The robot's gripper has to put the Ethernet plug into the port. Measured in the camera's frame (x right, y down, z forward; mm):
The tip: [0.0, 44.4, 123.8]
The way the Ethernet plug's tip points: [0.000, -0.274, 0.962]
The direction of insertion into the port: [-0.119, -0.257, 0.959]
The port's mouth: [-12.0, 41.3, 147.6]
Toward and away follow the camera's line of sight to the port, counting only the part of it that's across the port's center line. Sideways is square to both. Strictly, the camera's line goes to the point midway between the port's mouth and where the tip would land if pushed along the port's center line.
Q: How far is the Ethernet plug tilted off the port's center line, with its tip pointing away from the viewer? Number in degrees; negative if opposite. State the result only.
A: 0
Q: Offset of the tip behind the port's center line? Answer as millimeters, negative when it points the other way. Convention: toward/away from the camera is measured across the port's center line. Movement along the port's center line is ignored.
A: -2.2
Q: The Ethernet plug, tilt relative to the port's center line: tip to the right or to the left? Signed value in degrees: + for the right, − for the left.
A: +7
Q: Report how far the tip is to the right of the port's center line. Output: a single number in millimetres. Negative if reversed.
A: +9.4
